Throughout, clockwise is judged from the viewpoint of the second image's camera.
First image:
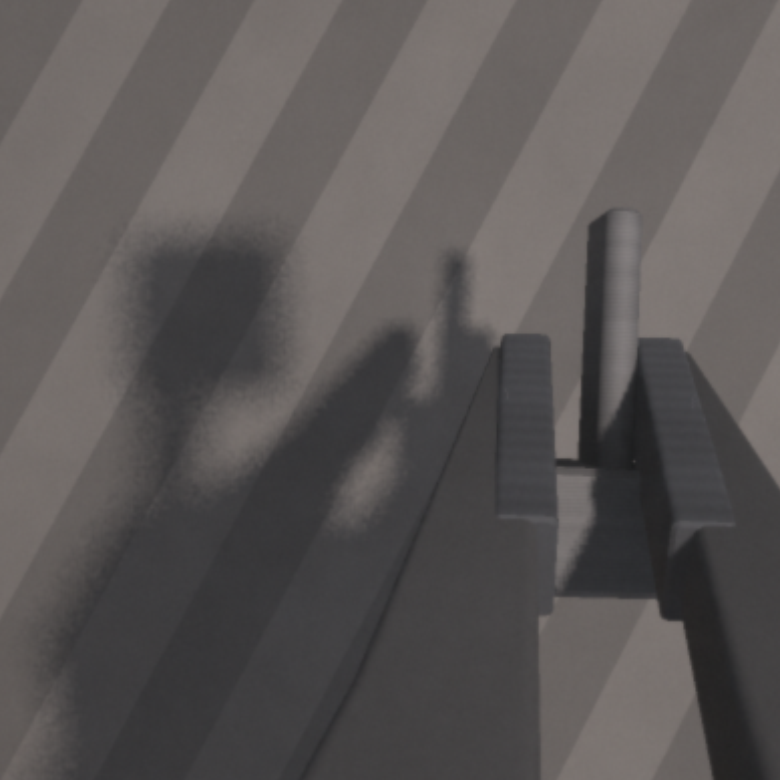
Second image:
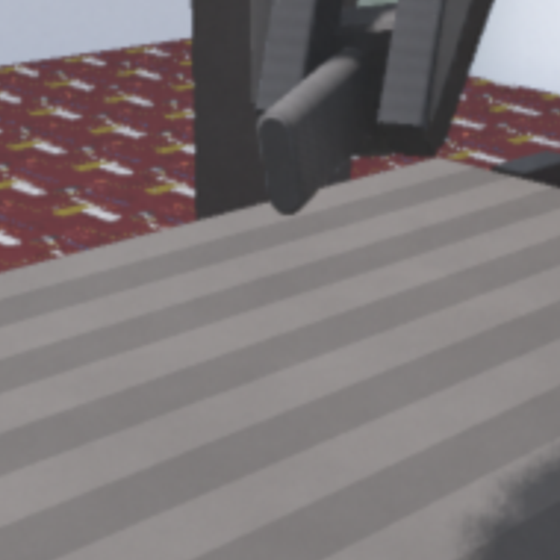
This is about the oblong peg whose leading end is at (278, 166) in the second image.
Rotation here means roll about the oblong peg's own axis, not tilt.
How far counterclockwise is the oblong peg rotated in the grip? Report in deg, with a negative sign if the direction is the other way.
10
